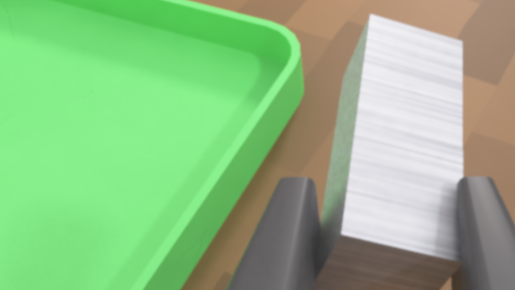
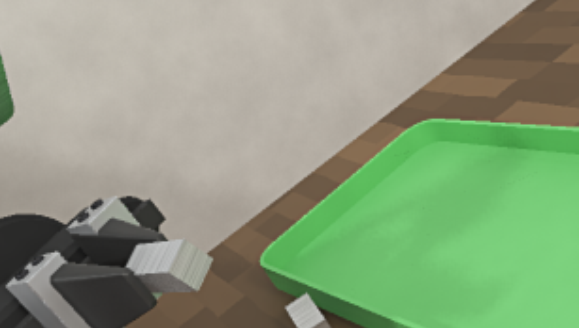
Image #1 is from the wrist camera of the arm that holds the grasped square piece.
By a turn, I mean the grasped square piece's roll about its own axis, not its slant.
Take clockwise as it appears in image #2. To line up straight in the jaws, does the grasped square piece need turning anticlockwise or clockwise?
Clockwise
